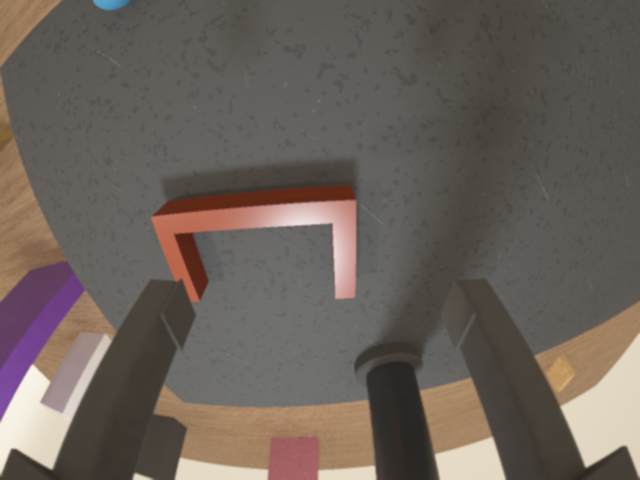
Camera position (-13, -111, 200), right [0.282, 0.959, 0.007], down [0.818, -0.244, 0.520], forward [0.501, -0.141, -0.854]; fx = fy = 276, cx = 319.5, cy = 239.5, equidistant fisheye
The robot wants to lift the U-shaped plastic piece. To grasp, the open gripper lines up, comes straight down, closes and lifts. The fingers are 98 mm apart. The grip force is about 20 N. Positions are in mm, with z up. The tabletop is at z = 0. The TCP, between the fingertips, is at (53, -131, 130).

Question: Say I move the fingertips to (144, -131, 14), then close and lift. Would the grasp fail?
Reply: No.

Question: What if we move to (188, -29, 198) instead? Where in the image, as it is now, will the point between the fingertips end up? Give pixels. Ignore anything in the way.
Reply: (536, 467)

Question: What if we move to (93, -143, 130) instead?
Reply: (317, 364)
